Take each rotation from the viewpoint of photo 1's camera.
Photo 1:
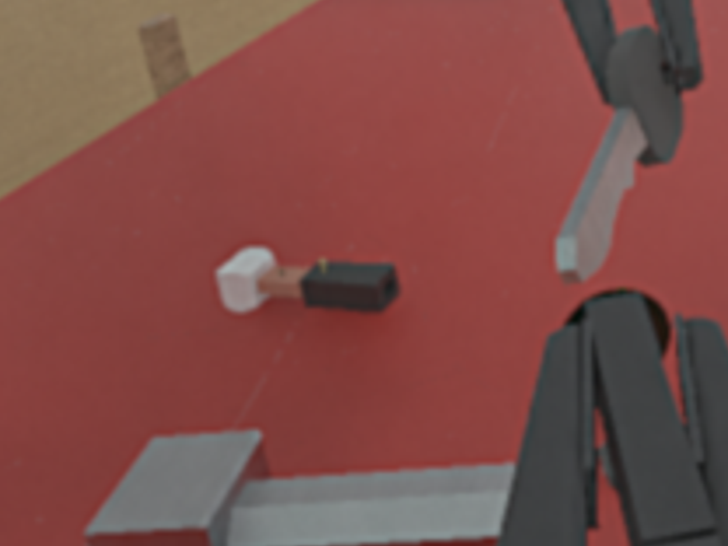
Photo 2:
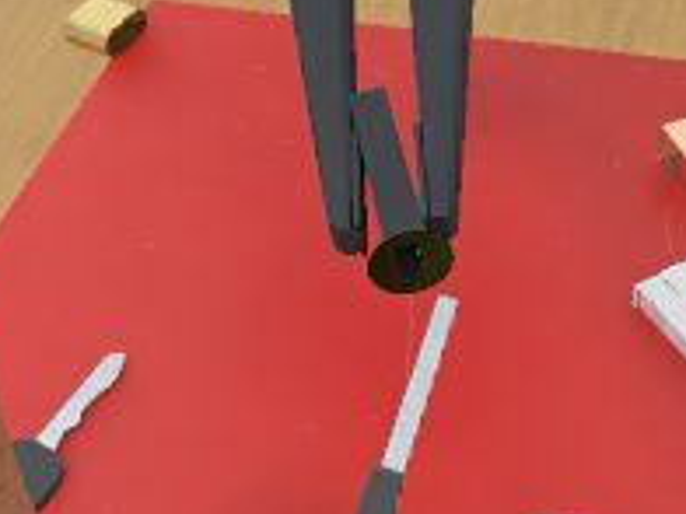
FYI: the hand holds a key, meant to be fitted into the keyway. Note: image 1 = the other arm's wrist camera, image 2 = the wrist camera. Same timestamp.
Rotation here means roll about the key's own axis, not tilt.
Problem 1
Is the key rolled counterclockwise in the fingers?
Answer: yes
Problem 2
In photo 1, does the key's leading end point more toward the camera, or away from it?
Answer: toward
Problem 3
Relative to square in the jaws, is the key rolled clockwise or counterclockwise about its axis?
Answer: counterclockwise
